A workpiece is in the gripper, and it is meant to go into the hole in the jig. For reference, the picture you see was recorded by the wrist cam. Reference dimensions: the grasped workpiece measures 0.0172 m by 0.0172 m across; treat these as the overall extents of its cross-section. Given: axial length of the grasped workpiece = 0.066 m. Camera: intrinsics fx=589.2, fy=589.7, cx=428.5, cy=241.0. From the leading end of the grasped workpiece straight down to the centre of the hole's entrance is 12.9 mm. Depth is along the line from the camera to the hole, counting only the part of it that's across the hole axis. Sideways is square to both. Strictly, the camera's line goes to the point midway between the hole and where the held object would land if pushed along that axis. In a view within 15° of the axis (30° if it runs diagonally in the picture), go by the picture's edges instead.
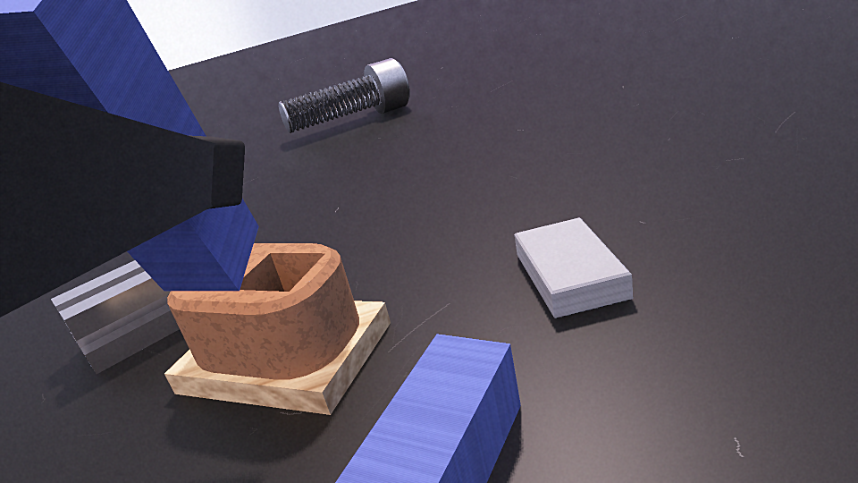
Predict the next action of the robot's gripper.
Tilt the workpiece's top 8° to the right and 26° further from the camera, pivoting on its bottom. Roll it 12° clockwise, as seen from its top. Move the workpiece 1.28 cm to the right and 0.85 cm further from the camera. Then slide it straight in.

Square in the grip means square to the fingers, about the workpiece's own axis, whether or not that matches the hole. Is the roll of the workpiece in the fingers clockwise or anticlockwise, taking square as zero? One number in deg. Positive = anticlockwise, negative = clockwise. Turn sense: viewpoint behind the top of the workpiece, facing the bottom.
+13

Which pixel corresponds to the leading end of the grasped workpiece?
(212, 257)

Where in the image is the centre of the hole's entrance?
(279, 271)

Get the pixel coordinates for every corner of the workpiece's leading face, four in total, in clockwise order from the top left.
(188, 227), (258, 226), (239, 291), (164, 291)

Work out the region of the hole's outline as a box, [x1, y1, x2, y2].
[230, 252, 325, 291]

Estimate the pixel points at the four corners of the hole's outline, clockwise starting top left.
(230, 289), (270, 252), (325, 253), (289, 291)

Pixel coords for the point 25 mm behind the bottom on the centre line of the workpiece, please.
(157, 183)

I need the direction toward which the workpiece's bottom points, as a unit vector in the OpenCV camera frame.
[0.12, 0.58, 0.80]

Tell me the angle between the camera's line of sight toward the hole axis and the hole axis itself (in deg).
64

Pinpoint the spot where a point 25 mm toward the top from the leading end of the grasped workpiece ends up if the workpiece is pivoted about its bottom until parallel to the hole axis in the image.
(168, 152)

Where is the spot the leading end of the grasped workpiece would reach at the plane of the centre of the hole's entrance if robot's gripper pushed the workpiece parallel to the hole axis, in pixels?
(233, 305)
